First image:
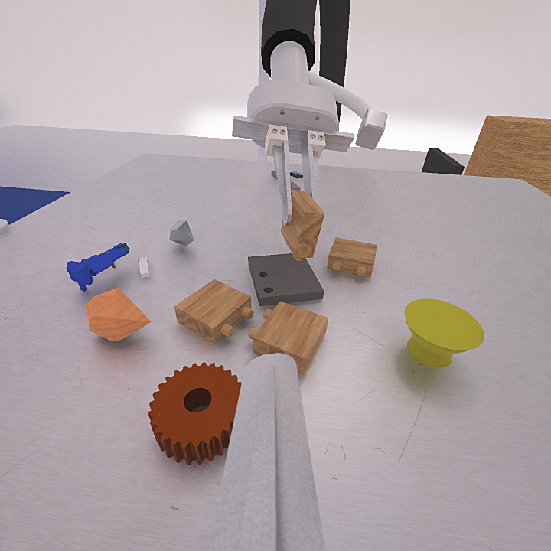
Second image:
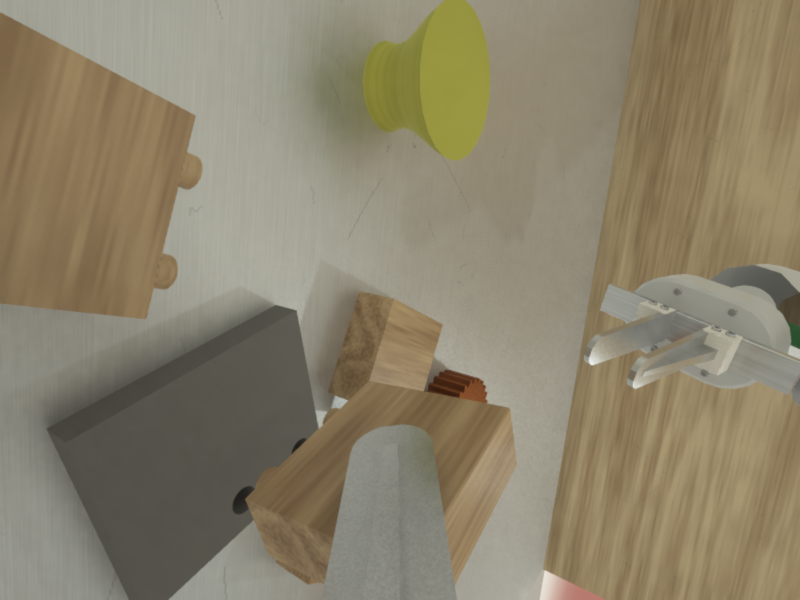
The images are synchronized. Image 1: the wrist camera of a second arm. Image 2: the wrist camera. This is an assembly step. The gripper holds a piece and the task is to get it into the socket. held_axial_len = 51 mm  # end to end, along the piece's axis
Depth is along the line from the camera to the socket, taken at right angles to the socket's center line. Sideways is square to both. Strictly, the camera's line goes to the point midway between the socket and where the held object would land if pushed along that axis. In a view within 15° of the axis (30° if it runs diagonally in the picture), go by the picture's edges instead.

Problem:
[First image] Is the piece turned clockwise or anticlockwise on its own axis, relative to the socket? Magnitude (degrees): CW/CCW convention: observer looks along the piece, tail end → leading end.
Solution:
anticlockwise, 2°
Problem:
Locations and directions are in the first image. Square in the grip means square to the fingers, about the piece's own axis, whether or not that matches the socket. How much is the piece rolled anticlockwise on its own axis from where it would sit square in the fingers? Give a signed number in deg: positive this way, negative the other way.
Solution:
6
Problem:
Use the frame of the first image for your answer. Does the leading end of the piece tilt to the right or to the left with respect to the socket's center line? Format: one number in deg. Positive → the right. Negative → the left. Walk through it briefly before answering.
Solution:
Leading end at (294, 251)
50 mm back along its center line: (305, 201)
If it were straight, that would be at (298, 200)
The difference has a component of 7.1 px to the right
At about 1.17 px/mm, that's 7.1 / 1.17 = 6.1 mm
Its tail end leans asin(6.1 / 50) = 7° that way, so its leading end points to the left
=> -7
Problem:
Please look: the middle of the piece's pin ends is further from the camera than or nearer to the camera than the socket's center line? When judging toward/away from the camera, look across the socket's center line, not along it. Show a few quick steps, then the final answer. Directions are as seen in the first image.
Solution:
The first image: leading end at (294, 251), socket at (265, 282)
The second image: leading end at (301, 450), socket at (274, 473)
Let g be the gap along the axis, d the offset away from the first image's camera, and s the offset to the right in the first image
s ≈ 25.3 mm
In the first image it looks 29.7 mm out along the axis: 0.81 g + 0.59 d - 0.03 s = 29.7
In the second image it looks 3.5 mm out along the axis: 0.78 g - 0.45 d - 0.43 s = 3.5
Solving: g = 26.9 mm, d = 14.7 mm
=> further
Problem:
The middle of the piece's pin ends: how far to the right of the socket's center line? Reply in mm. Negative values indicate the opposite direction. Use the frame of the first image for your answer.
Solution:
25.3
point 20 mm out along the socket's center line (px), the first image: (266, 264)
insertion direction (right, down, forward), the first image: [-0.04, 0.82, 0.57]
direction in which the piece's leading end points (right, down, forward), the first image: [-0.16, 0.81, 0.57]
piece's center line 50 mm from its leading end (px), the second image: (470, 505)
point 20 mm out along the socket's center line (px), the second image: (318, 497)
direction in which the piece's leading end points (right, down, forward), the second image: [-0.83, -0.06, 0.56]
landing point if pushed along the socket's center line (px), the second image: (236, 420)
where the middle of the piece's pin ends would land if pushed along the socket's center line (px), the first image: (292, 274)
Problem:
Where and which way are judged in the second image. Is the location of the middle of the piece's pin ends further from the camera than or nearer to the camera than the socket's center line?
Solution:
nearer
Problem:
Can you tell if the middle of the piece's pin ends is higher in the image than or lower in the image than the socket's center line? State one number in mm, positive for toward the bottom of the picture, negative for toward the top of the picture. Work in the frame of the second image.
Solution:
-9.1
